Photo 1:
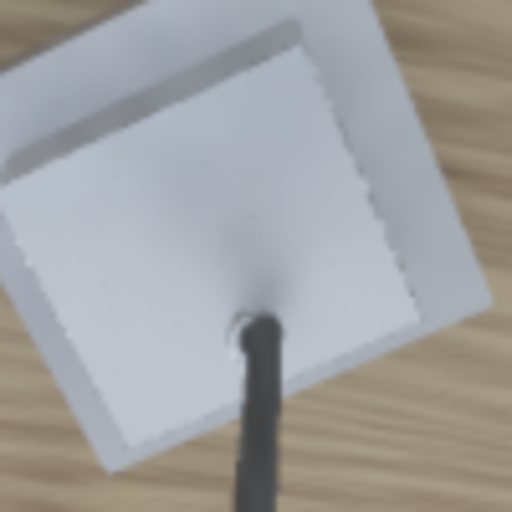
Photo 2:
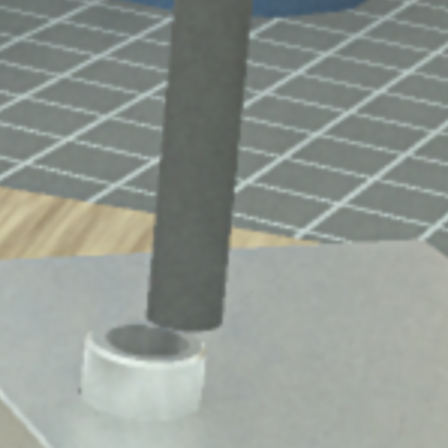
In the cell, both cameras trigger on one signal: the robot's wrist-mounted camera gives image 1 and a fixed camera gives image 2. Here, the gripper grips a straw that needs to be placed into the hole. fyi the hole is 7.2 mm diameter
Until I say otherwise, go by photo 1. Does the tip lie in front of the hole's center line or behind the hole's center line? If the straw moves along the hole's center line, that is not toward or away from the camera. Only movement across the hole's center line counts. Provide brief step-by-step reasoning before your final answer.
Photo 1: tip at (265, 330), hole at (255, 340)
Photo 2: tip at (184, 319), hole at (146, 340)
Let g be the gap along the axis, d the offset away from photo 1's camera, and s the offset to the right in photo 1
s ≈ 2.1 mm
In photo 1 it looks -1.7 mm out along the axis: 0.32 g + 0.95 d - 0.01 s = -1.7
In photo 2 it looks 2.2 mm out along the axis: 0.93 g - 0.03 d - 0.36 s = 2.2
Solving: g = 3.1 mm, d = -2.8 mm
Answer: in front

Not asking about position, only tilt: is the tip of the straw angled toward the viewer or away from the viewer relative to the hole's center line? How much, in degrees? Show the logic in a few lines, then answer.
Tip at (265, 330)
50 mm back along its center line: (259, 435)
If it were straight, that would be at (272, 430)
The difference has a component of 4.8 px away from the viewer
At about 5.77 px/mm, that's 4.8 / 5.77 = 0.8 mm
Its rear end leans asin(0.8 / 50) = 1° that way, so its tip points toward the viewer
Answer: 1 degree toward

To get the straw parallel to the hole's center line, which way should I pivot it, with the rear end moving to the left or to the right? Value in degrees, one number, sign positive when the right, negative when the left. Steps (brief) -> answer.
Tip at (265, 330)
50 mm back along its center line: (259, 435)
If it were straight, that would be at (272, 430)
The difference has a component of 13.7 px to the left
At about 6.22 px/mm, that's 13.7 / 6.22 = 2.2 mm
Its rear end leans asin(2.2 / 50) = 3° that way, so its tip points to the right
Answer: +3
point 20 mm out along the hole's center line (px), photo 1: (257, 376)
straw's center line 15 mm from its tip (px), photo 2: (199, 149)
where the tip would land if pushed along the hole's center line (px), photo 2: (180, 352)
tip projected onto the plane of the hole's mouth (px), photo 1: (265, 325)
